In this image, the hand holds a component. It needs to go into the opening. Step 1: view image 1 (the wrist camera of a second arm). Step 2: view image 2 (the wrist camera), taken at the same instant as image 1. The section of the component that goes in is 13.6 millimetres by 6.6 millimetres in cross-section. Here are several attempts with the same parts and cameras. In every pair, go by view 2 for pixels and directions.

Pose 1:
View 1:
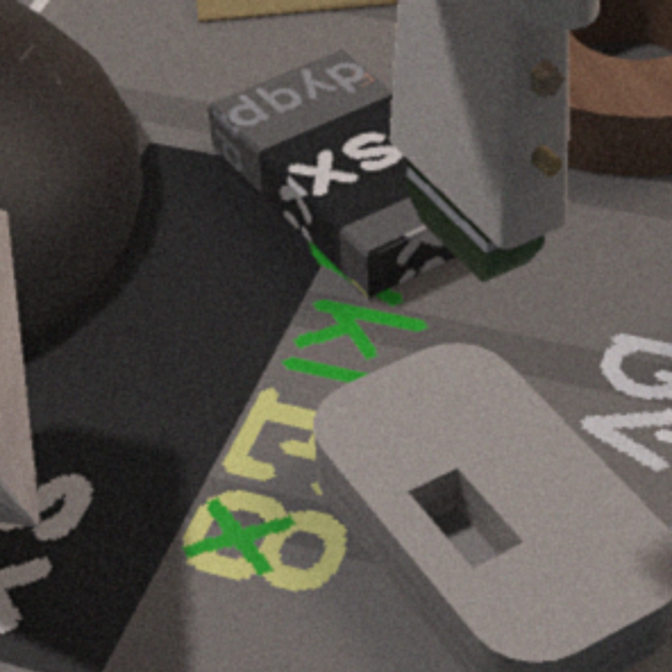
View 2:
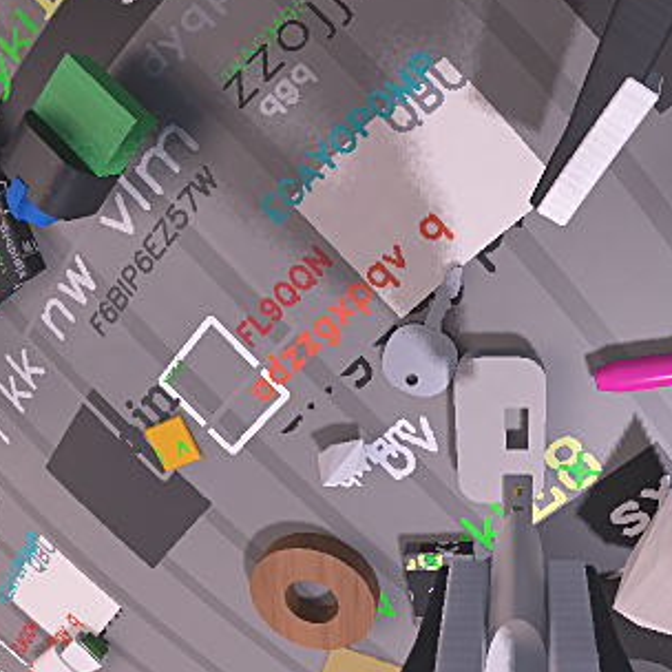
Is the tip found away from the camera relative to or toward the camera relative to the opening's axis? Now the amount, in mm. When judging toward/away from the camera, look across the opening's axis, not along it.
0.0 mm
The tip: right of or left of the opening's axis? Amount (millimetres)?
0.0 mm
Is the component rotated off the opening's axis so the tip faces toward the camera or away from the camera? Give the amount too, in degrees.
0°
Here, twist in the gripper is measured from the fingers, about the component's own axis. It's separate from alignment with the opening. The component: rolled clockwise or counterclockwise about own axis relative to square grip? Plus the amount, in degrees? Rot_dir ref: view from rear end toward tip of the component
0°
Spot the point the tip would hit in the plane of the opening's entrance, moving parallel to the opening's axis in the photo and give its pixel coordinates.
(517, 429)

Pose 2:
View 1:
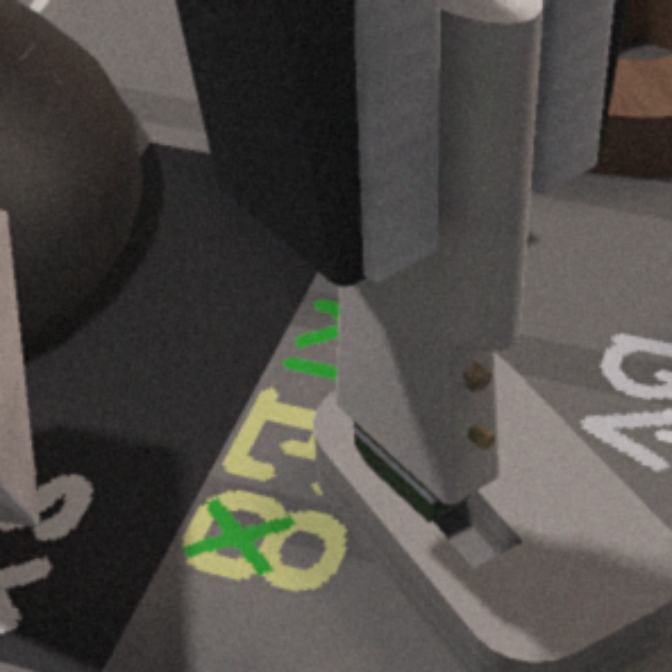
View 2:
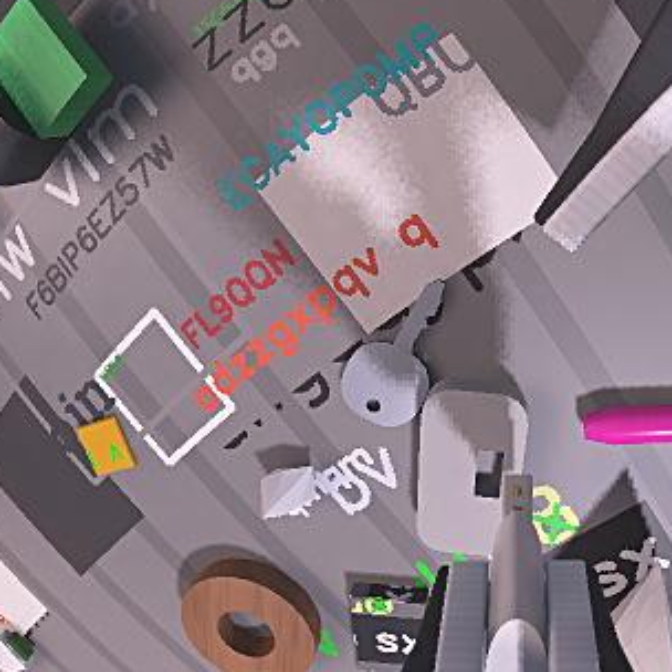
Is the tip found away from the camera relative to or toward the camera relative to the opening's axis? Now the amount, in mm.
0.6 mm toward
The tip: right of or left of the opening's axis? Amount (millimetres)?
7.6 mm right
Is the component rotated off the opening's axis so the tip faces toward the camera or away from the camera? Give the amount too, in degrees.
0°
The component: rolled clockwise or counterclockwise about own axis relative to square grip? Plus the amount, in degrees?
0°
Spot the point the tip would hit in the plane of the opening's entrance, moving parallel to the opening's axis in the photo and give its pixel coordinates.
(517, 473)
